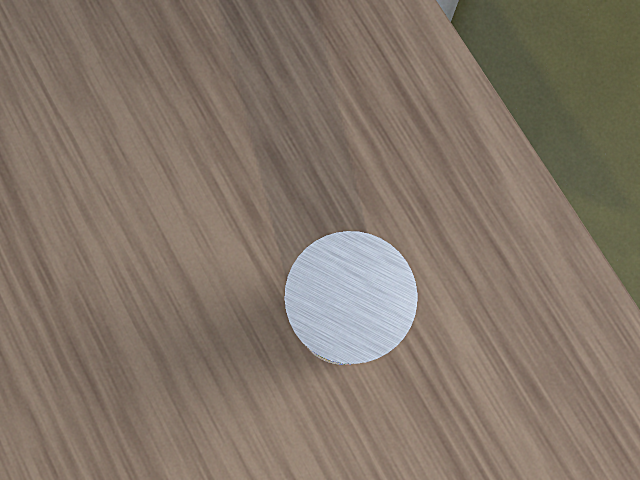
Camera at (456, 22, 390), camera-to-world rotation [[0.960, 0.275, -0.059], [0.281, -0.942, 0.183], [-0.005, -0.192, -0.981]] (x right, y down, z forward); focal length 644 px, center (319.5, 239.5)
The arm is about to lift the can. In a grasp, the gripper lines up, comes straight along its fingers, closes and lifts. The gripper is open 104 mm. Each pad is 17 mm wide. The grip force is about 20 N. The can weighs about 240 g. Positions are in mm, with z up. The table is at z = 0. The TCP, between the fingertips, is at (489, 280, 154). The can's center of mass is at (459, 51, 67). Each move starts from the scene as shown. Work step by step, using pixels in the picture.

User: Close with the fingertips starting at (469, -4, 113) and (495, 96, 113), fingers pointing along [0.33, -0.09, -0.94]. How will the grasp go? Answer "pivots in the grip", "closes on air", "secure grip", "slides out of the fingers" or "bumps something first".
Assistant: Open fingertips: (335, 437) and (455, 226)
Their height above the table: 113 mm
Way in: clear.
The fingers overlap it by 26 mm from their tips.
Width at the pads: 50 mm
Once gripped, the pads press on it about 15° from head-on.
Weight: about 240 g
Center of mass: (345, 310)
The pads can hold that.
Answer: secure grip

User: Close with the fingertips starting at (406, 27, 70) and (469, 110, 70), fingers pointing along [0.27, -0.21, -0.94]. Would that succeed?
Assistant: Open fingertips: (230, 326) and (396, 204)
Their height above the table: 70 mm
Way in: clear.
The fingers overlap it by 21 mm from their tips.
They meet a corner or a slope.
That's too steep for friction to hold.
Answer: No

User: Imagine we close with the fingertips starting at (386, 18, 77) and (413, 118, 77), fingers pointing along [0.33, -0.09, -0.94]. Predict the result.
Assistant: Open fingertips: (182, 333) and (294, 156)
Their height above the table: 77 mm
Way in: clear.
Between the pads: nothing. They close 29 mm to the side of it.
Answer: The fingers miss it, and close on air.
